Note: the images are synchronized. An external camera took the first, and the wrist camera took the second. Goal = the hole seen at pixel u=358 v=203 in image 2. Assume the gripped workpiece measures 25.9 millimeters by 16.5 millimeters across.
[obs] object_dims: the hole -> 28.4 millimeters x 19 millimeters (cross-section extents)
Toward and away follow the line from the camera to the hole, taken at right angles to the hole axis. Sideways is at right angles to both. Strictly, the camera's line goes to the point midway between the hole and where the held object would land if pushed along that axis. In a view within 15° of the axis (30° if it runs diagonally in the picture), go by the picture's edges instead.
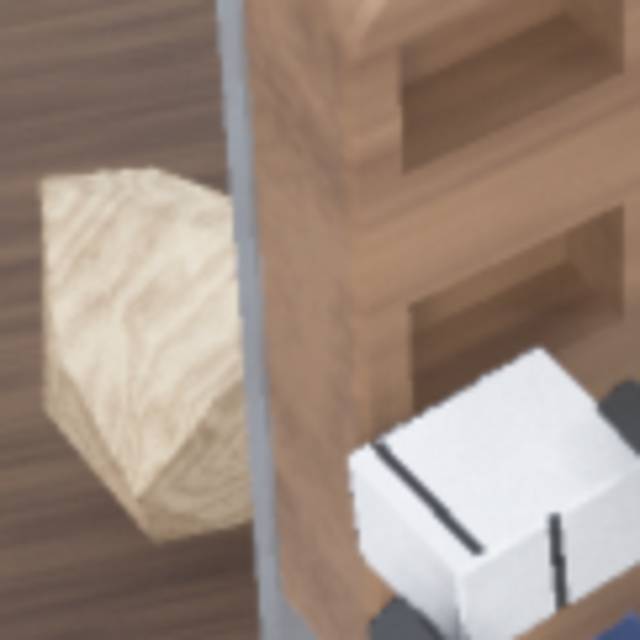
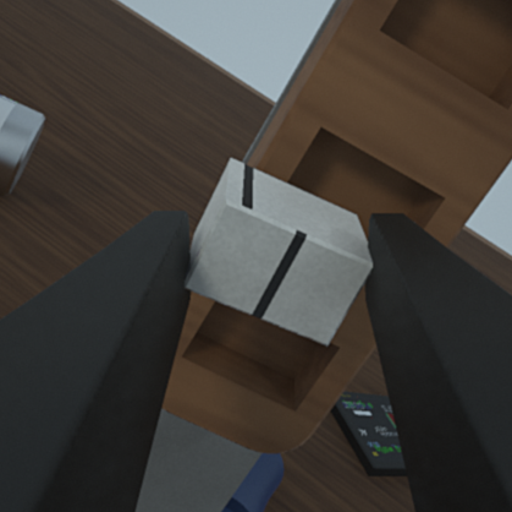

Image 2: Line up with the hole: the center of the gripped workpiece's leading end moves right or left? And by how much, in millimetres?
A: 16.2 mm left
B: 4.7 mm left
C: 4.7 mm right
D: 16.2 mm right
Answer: D
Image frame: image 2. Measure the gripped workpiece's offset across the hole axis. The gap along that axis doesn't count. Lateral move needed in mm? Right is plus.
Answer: 16.2 mm
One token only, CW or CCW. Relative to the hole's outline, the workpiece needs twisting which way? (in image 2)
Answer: CW
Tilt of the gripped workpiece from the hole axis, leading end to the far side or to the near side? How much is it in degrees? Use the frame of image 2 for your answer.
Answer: near side, 2°
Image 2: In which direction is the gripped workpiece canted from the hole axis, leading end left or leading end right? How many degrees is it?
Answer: left, 2°
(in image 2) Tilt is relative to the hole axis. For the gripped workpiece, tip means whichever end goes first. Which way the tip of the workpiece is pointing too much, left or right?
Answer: It points too much to the left.
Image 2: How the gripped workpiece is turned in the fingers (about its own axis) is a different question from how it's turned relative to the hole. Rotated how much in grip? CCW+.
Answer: -25°
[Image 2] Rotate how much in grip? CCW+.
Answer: +25°
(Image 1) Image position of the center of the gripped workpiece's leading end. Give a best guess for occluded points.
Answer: (446, 447)
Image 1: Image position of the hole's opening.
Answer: (517, 312)
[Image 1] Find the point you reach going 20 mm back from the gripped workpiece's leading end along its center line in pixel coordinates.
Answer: (551, 556)
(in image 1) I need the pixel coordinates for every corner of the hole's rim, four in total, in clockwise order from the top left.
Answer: (408, 305), (623, 202), (623, 319), (412, 422)
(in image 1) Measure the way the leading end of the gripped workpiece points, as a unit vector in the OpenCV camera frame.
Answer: [-0.59, -0.60, 0.53]
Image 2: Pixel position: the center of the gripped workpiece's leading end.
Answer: (275, 222)
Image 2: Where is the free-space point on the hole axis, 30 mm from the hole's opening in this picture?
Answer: (382, 273)
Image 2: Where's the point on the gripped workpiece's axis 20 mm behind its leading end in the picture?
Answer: (278, 273)
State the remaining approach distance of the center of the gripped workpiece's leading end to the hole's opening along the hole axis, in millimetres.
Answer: 5.0 mm
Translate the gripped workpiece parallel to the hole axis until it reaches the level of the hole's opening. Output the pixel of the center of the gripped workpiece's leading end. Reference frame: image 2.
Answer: (275, 213)
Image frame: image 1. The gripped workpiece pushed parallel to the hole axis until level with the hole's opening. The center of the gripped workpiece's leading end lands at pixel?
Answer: (421, 419)
